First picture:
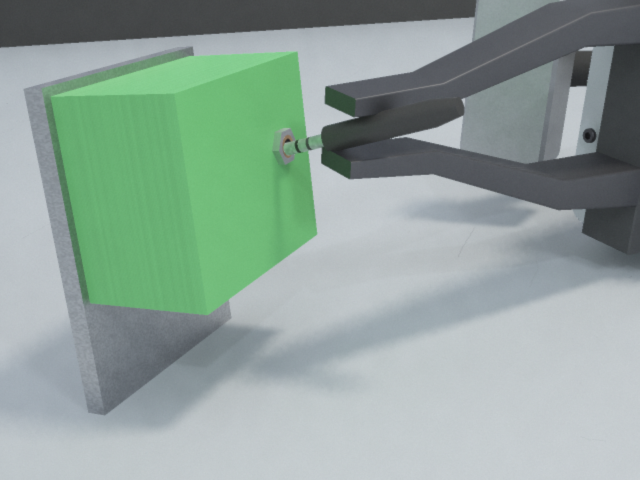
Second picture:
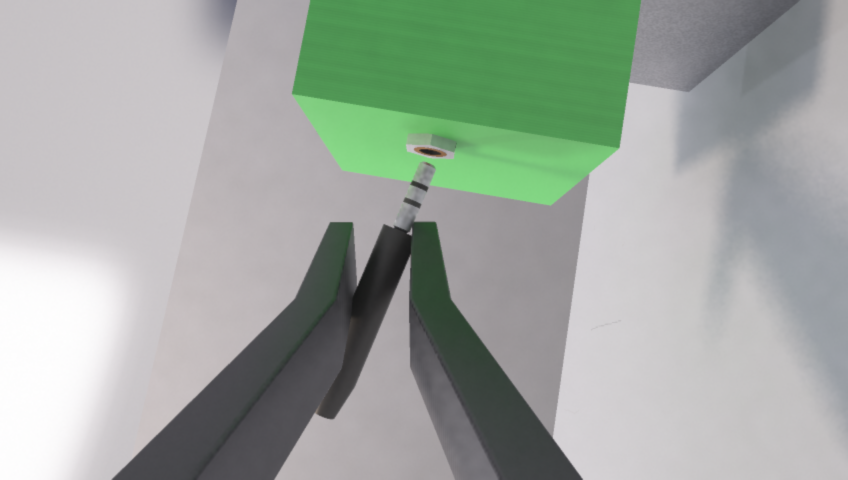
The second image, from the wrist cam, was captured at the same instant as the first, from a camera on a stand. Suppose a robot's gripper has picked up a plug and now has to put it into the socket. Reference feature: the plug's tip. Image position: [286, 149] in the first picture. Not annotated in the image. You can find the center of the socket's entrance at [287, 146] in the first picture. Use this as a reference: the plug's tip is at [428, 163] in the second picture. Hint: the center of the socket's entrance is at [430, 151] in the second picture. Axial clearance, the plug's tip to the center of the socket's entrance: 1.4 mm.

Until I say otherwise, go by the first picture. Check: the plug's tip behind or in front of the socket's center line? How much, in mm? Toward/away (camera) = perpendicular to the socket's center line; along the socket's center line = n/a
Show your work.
The first picture: tip at [286, 149], socket at [287, 146]
The second picture: tip at [428, 163], socket at [430, 151]
Let g be the gap along the axis, d the offset away from the first picture's camera, and s the offset downward in the first picture
s ≈ 0.9 mm
In the first picture it looks -0.5 mm out along the axis: 0.88 g + 0.48 d = -0.5
In the second picture it looks 2.3 mm out along the axis: 0.97 g - 0.22 d + 0.05 s = 2.3
Solving: g = 1.5 mm, d = -3.7 mm
Answer: 3.7 mm in front

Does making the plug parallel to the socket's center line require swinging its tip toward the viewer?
yes

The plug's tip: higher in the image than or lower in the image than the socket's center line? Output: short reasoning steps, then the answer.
Tip at [286, 149], socket at [287, 146]
Gap along the axis ≈ 1.4 mm
Pushed straight in, it lands at [281, 149]
Its miss has a component of 3.3 px toward the bottom of the picture
Scale that way ≈ 3.71 px/mm
Offset = 3.3 / 3.71 = 0.9 mm
Answer: lower
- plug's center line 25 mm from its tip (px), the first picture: [364, 130]
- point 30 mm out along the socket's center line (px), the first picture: [390, 146]
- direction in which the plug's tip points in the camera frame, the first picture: [-0.81, 0.14, 0.57]
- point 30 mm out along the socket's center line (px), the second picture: [402, 311]
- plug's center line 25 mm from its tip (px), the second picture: [378, 283]
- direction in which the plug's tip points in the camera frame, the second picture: [0.39, -0.92, 0.01]
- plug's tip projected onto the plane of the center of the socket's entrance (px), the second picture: [430, 156]

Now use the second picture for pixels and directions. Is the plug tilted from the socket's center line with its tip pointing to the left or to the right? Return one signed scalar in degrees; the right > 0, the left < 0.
13
